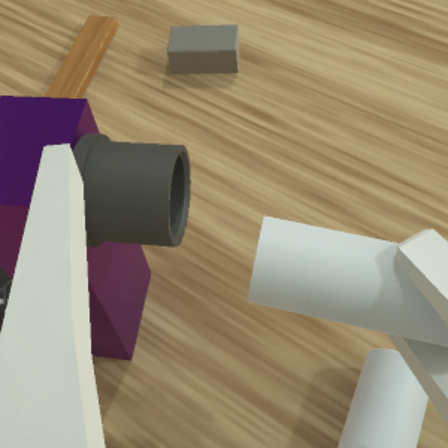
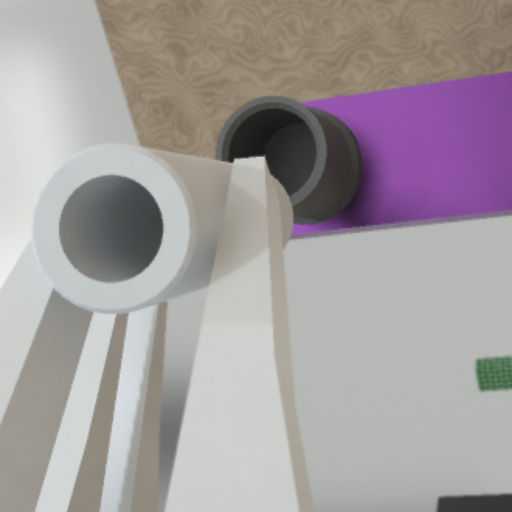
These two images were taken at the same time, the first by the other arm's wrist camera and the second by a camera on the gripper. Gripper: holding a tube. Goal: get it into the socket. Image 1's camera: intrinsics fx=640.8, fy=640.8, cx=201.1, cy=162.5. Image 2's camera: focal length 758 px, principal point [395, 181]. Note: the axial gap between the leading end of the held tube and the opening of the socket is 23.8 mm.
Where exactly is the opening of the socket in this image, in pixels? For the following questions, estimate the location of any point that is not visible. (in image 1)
[180, 196]

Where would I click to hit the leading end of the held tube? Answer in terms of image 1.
[256, 258]

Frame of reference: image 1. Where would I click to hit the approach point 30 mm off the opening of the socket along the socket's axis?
[284, 203]

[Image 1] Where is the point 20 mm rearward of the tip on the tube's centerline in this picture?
[330, 274]

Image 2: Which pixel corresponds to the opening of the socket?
[270, 153]

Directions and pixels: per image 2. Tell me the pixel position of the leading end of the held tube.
[240, 218]

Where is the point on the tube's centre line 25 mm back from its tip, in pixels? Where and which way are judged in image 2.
[202, 221]

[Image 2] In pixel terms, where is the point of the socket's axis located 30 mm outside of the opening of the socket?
[219, 134]

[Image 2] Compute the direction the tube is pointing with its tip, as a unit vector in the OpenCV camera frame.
[0.08, 0.03, 1.00]

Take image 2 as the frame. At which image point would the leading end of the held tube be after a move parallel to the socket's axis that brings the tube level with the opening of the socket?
[278, 223]

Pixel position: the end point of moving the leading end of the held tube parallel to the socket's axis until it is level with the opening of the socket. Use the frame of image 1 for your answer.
[169, 251]

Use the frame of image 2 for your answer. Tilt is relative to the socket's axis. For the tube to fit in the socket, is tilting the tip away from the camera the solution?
No

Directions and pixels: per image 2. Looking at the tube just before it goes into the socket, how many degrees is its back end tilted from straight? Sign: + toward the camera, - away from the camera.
+8°

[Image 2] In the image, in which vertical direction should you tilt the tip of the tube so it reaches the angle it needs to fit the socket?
Down

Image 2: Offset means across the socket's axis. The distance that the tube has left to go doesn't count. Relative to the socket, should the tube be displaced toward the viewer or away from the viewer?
Away from the viewer

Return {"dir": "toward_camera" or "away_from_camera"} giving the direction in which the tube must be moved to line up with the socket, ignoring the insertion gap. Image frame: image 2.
{"dir": "away_from_camera"}

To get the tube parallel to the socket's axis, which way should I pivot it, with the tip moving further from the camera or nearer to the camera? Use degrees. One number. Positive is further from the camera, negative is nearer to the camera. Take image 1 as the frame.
3

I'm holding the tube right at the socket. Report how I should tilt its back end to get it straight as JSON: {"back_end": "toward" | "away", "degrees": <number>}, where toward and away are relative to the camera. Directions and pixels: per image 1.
{"back_end": "toward", "degrees": 3}
